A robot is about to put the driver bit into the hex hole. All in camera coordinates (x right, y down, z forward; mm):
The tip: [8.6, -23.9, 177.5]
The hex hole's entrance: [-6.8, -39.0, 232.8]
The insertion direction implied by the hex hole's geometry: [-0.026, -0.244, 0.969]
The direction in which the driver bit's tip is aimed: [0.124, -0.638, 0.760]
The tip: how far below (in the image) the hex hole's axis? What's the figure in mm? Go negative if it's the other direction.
1.2
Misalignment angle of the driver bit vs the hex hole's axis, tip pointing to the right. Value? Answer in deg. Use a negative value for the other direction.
8
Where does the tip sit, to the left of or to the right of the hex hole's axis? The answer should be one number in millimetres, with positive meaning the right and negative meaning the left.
14.0
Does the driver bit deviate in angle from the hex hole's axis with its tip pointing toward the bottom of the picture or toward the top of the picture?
up
